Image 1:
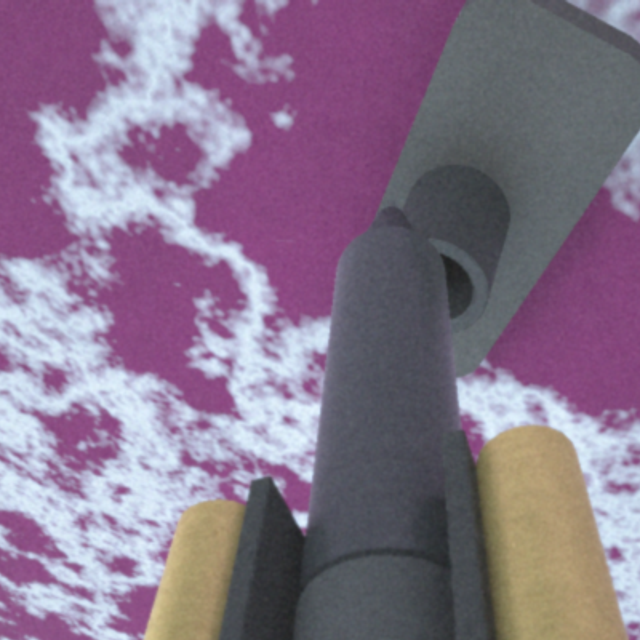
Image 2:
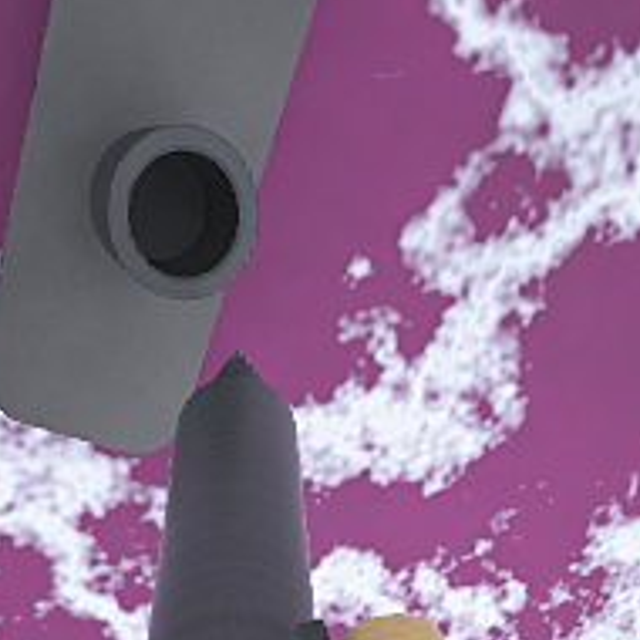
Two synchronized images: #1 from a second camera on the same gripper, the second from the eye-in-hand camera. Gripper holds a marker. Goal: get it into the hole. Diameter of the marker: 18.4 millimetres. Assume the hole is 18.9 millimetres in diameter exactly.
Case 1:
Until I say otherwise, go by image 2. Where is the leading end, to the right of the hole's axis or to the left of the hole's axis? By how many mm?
right, 8 mm
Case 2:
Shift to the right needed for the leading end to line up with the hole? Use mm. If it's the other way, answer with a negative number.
-8
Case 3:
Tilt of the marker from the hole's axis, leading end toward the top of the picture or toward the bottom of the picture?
up
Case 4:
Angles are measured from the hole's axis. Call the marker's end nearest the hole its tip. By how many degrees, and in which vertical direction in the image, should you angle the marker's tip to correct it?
10° down
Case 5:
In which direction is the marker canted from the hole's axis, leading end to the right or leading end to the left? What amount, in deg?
right, 14°
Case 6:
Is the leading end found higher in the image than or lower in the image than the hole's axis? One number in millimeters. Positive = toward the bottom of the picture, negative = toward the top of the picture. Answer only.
+22
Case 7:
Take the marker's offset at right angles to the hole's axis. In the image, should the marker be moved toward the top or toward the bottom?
Top
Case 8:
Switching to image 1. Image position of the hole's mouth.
[430, 290]
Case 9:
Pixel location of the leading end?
[391, 203]
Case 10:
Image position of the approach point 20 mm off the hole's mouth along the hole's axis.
[409, 349]
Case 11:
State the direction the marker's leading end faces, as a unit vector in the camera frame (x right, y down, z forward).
[0.01, -0.67, 0.74]
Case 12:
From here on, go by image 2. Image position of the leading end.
[238, 355]
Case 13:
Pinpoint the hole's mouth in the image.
[185, 216]
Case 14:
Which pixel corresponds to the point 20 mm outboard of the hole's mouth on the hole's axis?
[210, 227]
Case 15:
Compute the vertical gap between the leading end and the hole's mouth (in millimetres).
3 mm
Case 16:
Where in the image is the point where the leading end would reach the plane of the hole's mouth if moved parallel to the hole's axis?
[233, 352]
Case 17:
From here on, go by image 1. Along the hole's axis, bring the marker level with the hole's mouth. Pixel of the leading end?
[394, 195]
